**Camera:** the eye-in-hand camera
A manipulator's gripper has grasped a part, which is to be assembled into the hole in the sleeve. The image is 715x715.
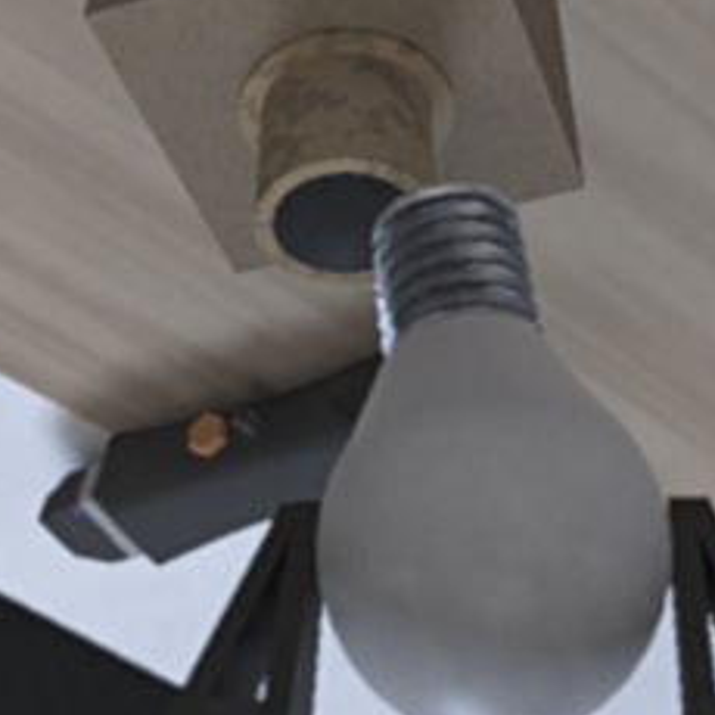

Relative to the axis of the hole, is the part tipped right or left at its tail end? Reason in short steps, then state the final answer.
Leading end at (445, 225)
30 mm back along its center line: (501, 599)
If it were straight, that would be at (464, 576)
The difference has a component of 38.2 px right
At about 15.32 px/mm, that's 38.2 / 15.32 = 2.5 mm
Its tail end leans asin(2.5 / 30) = 5° that way, so its leading end points left
So: Right
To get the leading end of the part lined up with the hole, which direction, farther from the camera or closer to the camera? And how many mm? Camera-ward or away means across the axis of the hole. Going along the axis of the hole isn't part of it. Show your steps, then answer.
Leading end at (445, 225), hole at (346, 224)
Gap along the axis ≈ 6.0 mm
Pushed straight in, it lands at (441, 169)
Its miss has a component of 51.7 px closer to the camera
Scale that way ≈ 8.4 px/mm
Offset = 51.7 / 8.4 = 6.2 mm
So: Farther, 6.2 mm
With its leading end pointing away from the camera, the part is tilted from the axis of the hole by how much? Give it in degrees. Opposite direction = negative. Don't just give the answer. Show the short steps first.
If it were straight, the part would be seen about 48° from end-on
It's seen about 55° from end-on
Its tail end leans 55 - 48 = 7° farther from the camera, so its leading end points closer to the camera
So: -7
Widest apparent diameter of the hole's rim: 149 px
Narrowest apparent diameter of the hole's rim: 102 px
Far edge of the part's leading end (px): (443, 267)
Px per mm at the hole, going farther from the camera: 8.2
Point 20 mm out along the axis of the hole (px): (344, 427)
